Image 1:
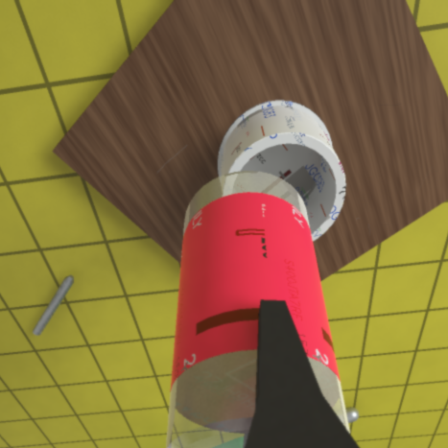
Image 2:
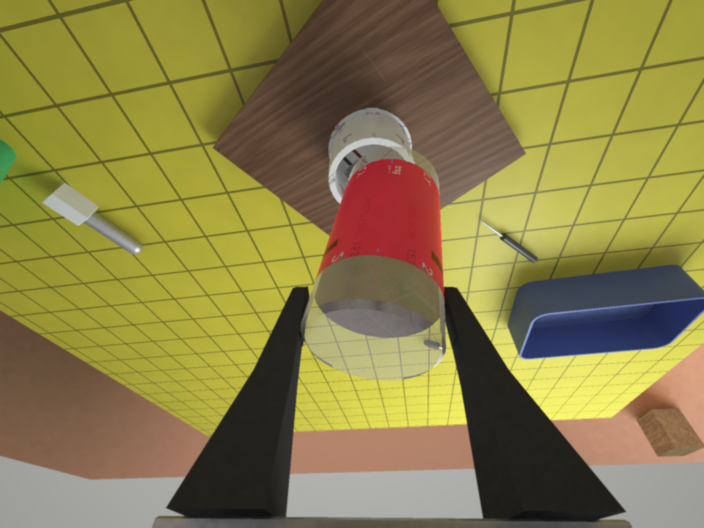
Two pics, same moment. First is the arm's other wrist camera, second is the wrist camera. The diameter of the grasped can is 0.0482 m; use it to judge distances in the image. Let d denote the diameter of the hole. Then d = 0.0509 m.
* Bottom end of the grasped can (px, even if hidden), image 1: [245, 224]
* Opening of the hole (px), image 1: [283, 198]
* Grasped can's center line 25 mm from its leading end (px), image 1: [247, 267]
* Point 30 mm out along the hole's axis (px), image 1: [291, 229]
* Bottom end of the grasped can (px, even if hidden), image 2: [392, 187]
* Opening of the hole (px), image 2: [372, 180]
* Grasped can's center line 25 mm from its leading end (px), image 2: [388, 215]
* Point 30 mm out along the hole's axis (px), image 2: [374, 206]
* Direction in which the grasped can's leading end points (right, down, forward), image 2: [0.17, -0.71, 0.68]
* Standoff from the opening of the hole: 42.3 mm
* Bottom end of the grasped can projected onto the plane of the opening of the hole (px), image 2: [386, 150]
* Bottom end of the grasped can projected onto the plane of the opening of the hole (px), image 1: [240, 179]
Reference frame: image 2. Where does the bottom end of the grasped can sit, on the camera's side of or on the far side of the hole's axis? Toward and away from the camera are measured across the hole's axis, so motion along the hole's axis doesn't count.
Camera's side
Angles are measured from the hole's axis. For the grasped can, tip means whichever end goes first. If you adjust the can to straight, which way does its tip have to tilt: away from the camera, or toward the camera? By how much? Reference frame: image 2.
Toward the camera, 1.8 degrees
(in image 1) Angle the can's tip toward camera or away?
away
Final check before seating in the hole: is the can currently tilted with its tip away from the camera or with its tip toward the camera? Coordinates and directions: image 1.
It is tilted with its tip 8.9° toward the camera.
